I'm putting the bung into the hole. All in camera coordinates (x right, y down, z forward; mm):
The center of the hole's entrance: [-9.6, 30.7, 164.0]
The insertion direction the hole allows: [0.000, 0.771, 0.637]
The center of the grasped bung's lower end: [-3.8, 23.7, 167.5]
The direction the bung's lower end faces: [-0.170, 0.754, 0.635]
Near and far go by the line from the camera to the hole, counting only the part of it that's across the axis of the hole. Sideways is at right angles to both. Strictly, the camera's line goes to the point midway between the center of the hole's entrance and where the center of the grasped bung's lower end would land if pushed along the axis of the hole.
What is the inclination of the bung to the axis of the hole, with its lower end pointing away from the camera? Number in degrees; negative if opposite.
1

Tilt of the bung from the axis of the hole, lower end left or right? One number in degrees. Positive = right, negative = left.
-10

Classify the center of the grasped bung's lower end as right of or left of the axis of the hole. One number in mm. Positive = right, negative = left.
6.2

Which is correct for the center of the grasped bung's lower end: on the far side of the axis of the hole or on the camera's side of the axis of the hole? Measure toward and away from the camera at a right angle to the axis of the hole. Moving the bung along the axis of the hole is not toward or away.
Far side
